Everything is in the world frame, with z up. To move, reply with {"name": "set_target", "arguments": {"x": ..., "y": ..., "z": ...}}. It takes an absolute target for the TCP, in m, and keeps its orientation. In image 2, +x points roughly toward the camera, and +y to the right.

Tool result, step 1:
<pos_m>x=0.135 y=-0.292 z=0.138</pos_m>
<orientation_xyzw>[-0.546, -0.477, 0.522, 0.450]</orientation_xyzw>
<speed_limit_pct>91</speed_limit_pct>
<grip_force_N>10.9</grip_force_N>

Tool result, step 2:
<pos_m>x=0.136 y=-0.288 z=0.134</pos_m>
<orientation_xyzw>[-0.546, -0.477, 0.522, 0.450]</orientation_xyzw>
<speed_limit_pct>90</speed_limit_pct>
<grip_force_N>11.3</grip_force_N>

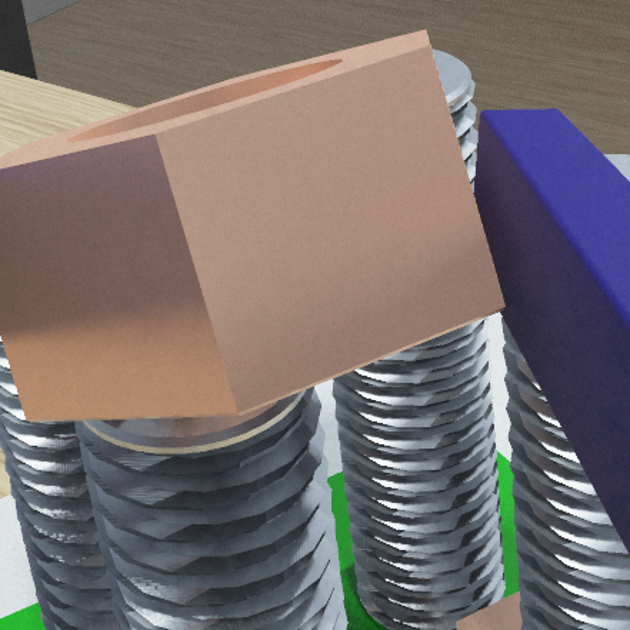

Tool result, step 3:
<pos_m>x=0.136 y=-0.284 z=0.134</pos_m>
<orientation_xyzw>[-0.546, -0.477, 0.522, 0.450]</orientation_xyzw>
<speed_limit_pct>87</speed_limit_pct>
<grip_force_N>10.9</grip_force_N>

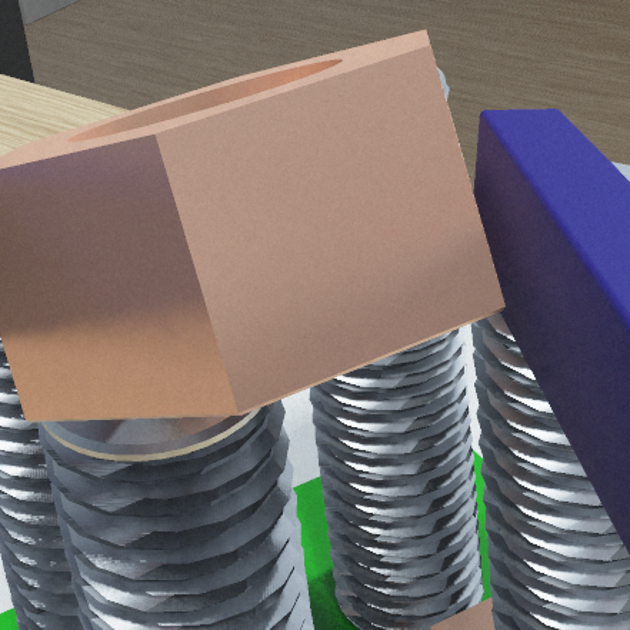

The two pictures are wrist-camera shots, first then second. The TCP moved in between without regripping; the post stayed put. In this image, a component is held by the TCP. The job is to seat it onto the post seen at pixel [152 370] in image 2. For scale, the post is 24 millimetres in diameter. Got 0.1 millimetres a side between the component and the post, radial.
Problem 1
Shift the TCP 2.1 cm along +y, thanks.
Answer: {"name": "set_target", "arguments": {"x": 0.136, "y": -0.263, "z": 0.134}}
